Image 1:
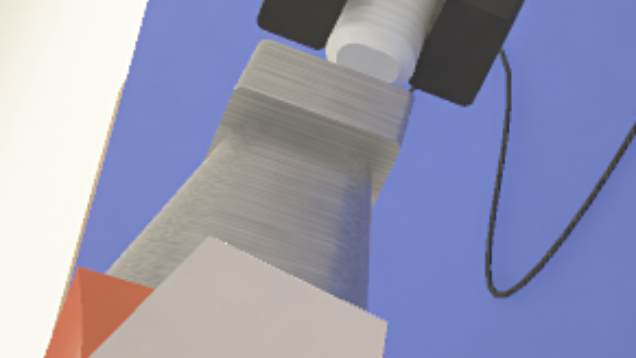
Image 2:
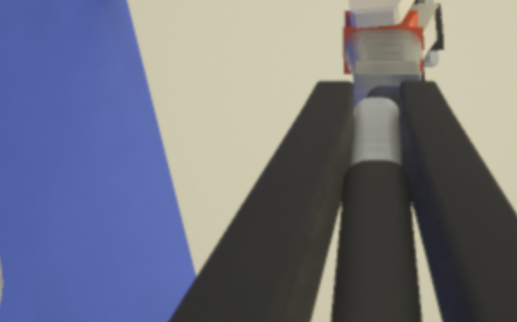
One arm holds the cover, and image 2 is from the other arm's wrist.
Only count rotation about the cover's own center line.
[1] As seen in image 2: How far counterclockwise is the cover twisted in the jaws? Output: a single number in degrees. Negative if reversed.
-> -7
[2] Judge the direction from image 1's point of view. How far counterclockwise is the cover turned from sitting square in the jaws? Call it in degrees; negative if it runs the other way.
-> 7
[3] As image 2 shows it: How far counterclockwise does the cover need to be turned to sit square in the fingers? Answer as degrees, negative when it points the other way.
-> 7
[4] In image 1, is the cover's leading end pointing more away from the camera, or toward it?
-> Away
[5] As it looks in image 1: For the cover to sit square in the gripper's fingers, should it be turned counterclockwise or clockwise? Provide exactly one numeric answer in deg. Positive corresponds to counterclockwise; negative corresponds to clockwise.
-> -7
